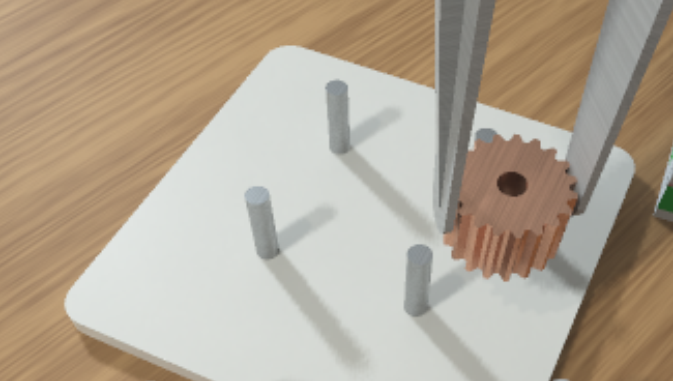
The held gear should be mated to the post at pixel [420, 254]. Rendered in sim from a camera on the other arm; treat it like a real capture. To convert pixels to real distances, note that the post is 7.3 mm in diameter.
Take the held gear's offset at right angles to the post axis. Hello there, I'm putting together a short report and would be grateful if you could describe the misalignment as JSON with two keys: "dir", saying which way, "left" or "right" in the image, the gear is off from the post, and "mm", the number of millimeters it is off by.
{"dir": "right", "mm": 21.0}
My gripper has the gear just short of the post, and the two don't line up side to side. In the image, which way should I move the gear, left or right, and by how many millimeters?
Left, 21.0 mm
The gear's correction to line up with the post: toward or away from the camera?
Toward
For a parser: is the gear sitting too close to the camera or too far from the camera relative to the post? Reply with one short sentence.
It is too far from the camera.
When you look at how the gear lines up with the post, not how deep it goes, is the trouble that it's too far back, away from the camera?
Yes
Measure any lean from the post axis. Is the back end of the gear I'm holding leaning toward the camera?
Yes.
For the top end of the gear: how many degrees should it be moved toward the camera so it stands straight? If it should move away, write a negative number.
-4.8°
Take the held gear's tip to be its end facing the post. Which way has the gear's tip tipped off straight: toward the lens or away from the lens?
Away from the lens, by 4.8°.
